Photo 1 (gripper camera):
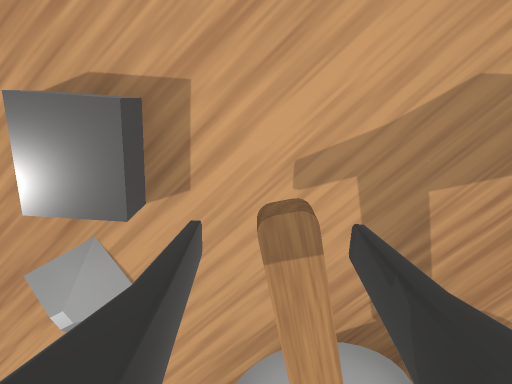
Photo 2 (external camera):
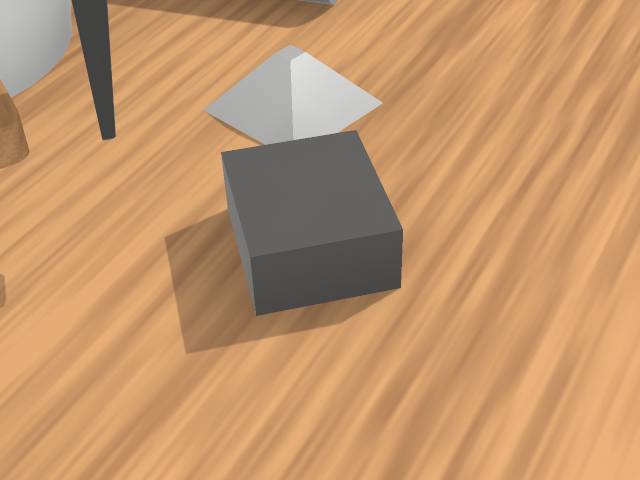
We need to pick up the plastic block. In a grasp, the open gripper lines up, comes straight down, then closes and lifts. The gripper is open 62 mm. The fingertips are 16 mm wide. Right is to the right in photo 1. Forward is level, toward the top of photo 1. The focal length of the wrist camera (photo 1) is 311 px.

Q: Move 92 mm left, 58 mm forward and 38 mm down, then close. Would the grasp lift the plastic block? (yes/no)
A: yes

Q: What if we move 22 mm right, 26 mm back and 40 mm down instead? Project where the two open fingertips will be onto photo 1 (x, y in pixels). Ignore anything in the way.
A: (254, 248) and (364, 250)

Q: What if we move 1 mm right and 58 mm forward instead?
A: (196, 90) and (367, 94)

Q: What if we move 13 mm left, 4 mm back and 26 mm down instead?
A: (184, 220) and (307, 223)

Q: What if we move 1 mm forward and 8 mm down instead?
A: (205, 228) and (345, 231)

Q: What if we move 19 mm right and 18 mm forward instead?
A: (246, 197) and (400, 200)

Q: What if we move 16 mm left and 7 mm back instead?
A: (165, 252) and (311, 255)
